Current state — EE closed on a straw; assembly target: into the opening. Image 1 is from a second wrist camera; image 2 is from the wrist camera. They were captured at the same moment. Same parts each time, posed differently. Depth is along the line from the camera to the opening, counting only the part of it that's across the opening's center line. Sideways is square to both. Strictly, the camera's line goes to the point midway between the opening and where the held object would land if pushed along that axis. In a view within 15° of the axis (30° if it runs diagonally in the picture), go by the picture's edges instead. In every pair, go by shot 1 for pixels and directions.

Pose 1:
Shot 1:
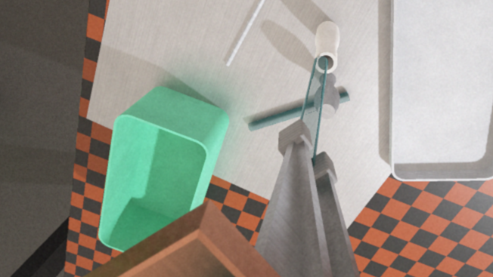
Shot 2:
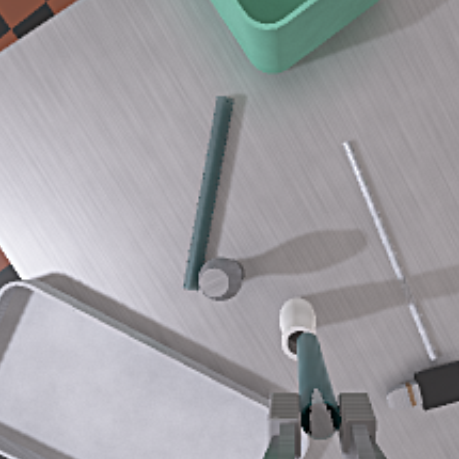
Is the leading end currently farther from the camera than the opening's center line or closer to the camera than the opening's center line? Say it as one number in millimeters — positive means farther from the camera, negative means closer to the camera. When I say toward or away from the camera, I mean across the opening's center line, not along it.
-2.2
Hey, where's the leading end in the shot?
(321, 62)
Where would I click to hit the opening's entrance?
(325, 62)

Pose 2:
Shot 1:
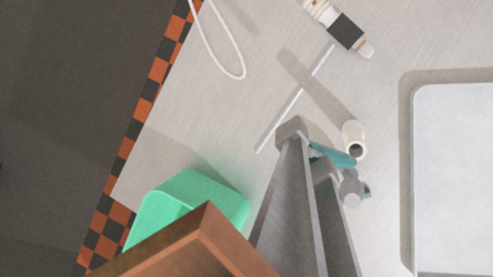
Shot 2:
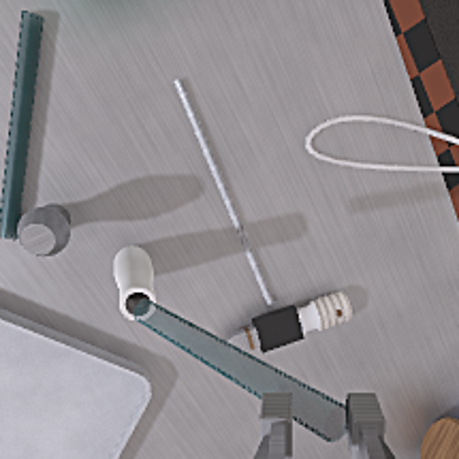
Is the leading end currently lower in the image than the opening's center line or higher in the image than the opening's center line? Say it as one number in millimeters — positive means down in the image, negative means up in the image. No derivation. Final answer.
1.1
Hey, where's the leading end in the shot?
(349, 161)
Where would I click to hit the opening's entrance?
(355, 150)

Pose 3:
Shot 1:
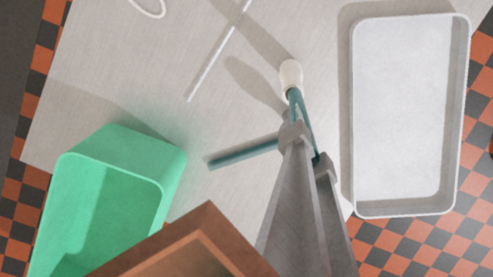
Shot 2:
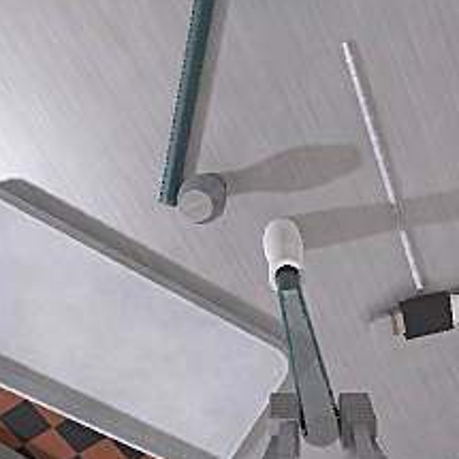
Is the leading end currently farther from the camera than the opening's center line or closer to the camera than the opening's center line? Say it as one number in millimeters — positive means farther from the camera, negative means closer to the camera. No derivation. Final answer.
-0.7
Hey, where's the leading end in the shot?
(294, 94)
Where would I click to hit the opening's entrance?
(293, 94)

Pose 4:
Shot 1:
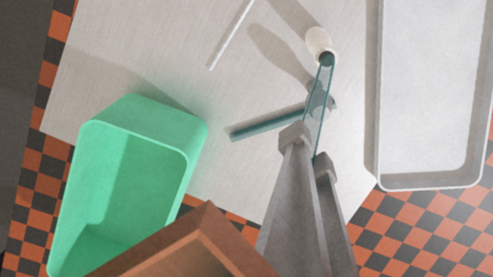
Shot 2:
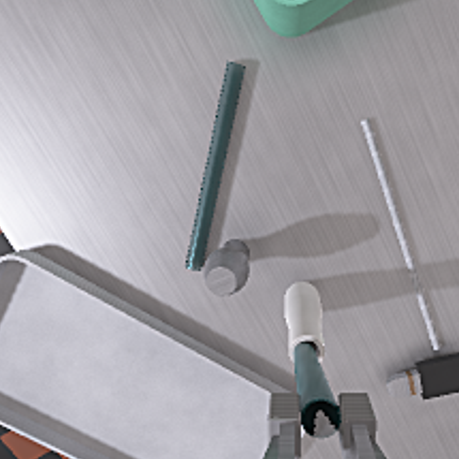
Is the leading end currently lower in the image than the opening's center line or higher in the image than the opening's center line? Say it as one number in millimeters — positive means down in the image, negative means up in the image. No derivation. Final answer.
1.3
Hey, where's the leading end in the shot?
(328, 61)
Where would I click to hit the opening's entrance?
(326, 58)

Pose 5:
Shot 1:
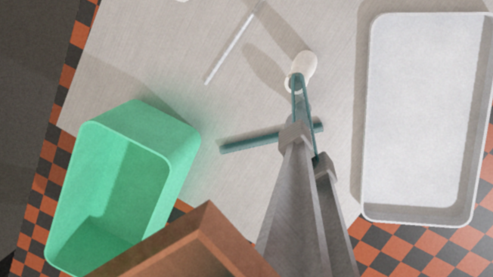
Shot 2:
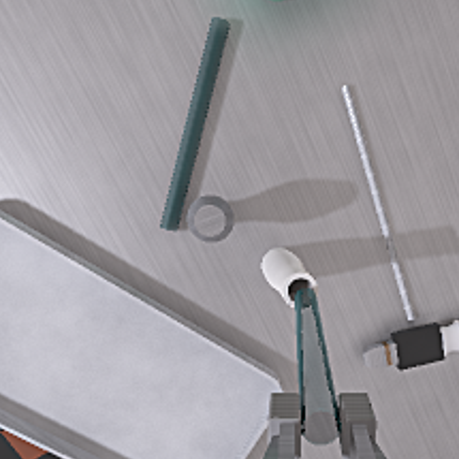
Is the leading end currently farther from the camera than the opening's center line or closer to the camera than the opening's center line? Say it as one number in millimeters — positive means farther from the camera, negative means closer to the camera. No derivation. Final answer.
-4.3
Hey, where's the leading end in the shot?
(297, 79)
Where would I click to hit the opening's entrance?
(295, 83)
